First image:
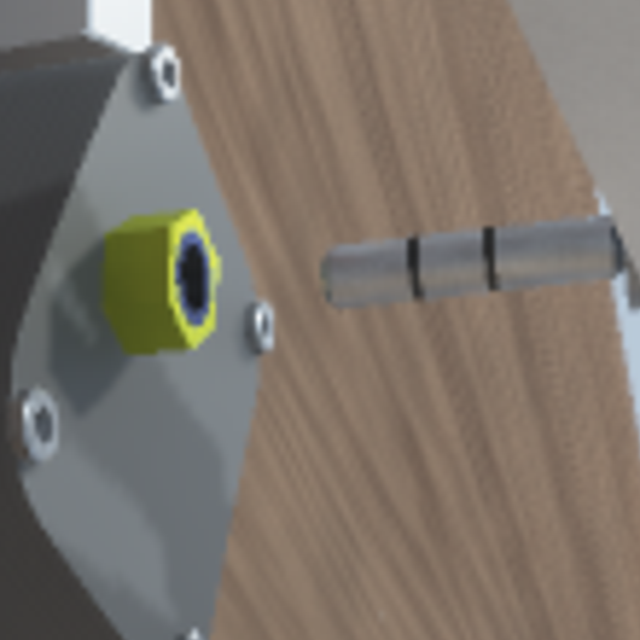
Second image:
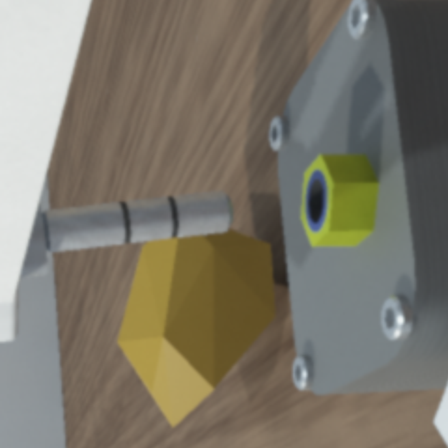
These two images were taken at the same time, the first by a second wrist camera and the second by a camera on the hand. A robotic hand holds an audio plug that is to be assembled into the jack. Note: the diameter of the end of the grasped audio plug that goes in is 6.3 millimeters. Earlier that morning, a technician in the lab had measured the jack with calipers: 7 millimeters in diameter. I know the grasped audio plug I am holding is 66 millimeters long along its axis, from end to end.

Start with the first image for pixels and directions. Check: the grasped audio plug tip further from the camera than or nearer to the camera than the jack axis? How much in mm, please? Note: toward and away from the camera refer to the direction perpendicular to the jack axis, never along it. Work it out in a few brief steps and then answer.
The first image: tip at (326, 279), jack at (193, 278)
The second image: tip at (229, 210), jack at (316, 201)
Let g be the gap along the axis, d the offset away from the first image's camera, and s the offset downward in the first image
s ≈ 1.4 mm
In the first image it looks 13.3 mm out along the axis: 0.93 g + 0.38 d = 13.3
In the second image it looks 1.3 mm across the axis (down is positive): 0.92 d - 0.39 s = 1.3
Solving: g = 13.5 mm, d = 2.0 mm
=> Further, 2.0 mm

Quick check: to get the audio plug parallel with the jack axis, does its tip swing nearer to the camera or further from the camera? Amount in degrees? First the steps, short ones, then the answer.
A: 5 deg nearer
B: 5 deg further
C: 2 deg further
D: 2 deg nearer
If it were straight, the audio plug would be seen about 73° from end-on
It's seen about 78° from end-on
Its rear end leans 78 - 73 = 5° further from the camera, so its tip points nearer to the camera
=> B

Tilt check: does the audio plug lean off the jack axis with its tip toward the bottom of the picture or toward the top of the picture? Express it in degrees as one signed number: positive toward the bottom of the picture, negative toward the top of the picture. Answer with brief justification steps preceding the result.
Tip at (326, 279)
30 mm back along its center line: (623, 245)
If it were straight, that would be at (622, 256)
The difference has a component of 10.3 px toward the top of the picture
At about 10.23 px/mm, that's 10.3 / 10.23 = 1.0 mm
Its rear end leans asin(1.0 / 30) = 2° that way, so its tip points toward the bottom of the picture
=> 2

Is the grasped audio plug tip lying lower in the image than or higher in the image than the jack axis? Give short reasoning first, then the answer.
Tip at (326, 279), jack at (193, 278)
Gap along the axis ≈ 13.6 mm
Pushed straight in, it lands at (202, 292)
Its miss has a component of 14.5 px toward the bottom of the picture
Scale that way ≈ 10.04 px/mm
Offset = 14.5 / 10.04 = 1.4 mm
=> Lower
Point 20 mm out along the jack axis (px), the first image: (381, 259)
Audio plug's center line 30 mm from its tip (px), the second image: (41, 232)
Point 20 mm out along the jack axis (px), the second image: (192, 202)
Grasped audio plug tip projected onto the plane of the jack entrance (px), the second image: (311, 209)
